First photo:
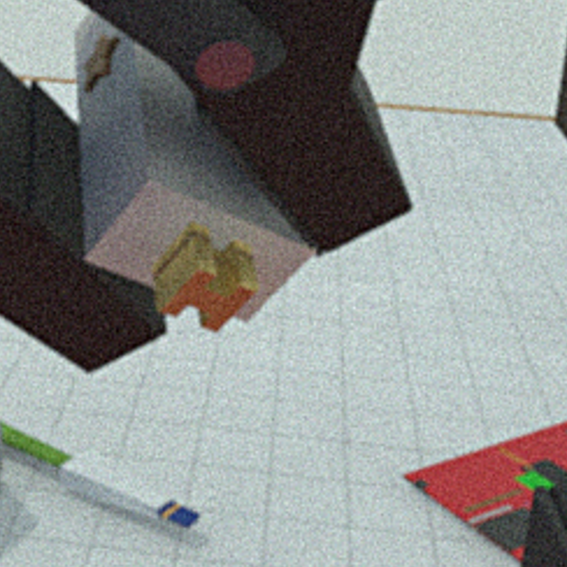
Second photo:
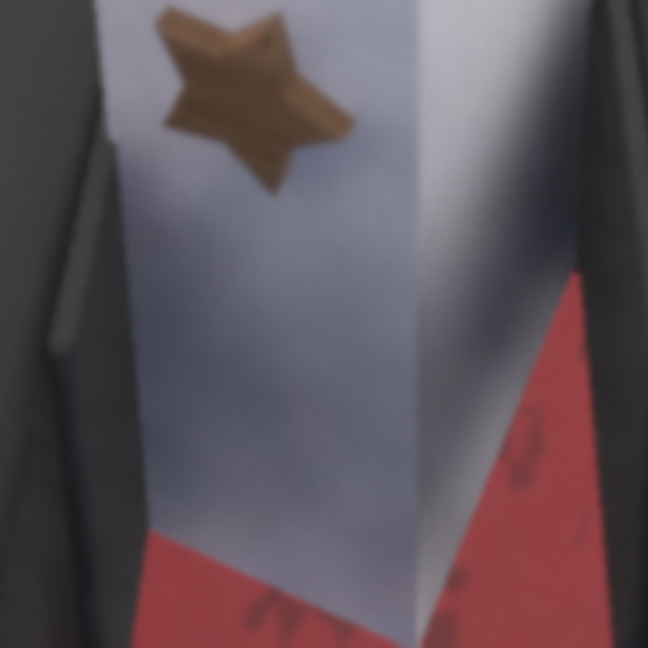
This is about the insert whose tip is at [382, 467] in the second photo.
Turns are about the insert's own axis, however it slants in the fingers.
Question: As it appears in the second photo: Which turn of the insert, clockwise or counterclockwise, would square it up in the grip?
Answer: counterclockwise
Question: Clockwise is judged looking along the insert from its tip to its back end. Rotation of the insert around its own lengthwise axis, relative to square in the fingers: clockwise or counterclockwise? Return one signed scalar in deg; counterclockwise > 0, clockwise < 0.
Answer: 23
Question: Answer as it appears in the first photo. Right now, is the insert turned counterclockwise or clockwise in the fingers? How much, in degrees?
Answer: counterclockwise, 23°
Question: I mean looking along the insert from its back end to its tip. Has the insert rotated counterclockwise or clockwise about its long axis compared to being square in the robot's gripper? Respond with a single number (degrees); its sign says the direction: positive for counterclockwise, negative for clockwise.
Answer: -23
